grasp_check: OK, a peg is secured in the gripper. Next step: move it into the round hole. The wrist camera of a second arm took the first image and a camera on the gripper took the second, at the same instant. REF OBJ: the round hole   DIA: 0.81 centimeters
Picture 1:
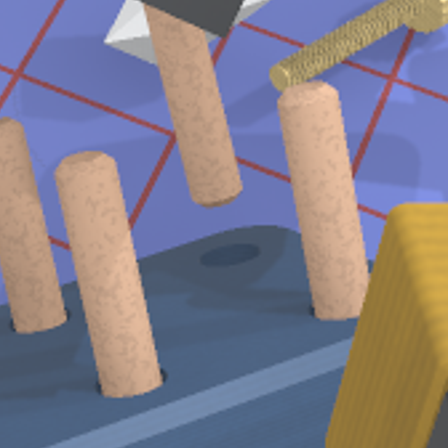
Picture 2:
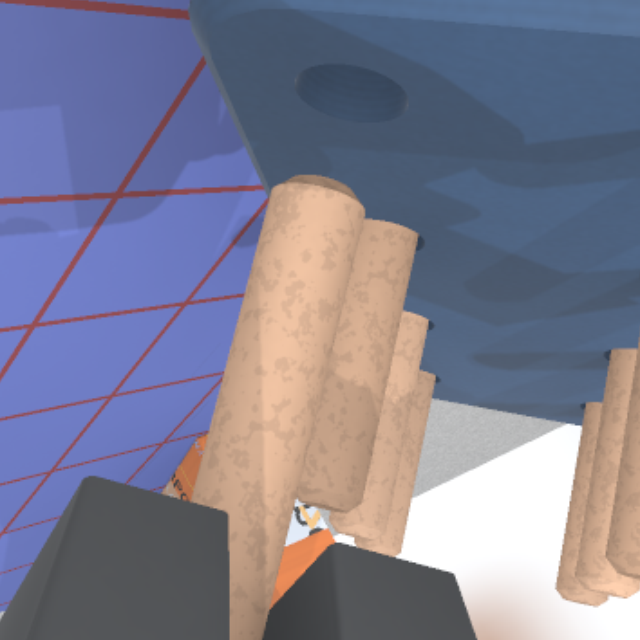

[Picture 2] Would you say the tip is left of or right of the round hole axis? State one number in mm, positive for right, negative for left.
-0.5

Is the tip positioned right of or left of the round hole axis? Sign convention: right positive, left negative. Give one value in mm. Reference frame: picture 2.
-0.5

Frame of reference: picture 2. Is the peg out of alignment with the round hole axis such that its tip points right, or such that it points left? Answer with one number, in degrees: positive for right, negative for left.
+1
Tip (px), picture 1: [219, 201]
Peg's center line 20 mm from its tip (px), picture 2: [250, 472]
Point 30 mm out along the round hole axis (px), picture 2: [252, 516]
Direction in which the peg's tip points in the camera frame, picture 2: [0.25, -0.95, 0.17]
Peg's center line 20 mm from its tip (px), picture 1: [182, 53]
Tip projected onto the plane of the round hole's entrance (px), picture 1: [229, 254]
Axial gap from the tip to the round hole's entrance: 7.3 mm
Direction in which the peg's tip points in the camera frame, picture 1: [0.28, 0.93, 0.25]

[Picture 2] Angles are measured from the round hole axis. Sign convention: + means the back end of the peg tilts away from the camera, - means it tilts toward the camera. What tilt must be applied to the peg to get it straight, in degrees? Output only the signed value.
-3

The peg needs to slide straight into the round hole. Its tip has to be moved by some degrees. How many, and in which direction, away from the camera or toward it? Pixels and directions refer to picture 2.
3 degrees, away from the camera.
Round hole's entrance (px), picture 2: [351, 94]
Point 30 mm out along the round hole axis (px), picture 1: [186, 31]
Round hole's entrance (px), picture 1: [229, 255]
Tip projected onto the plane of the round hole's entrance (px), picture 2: [344, 92]
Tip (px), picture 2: [321, 187]
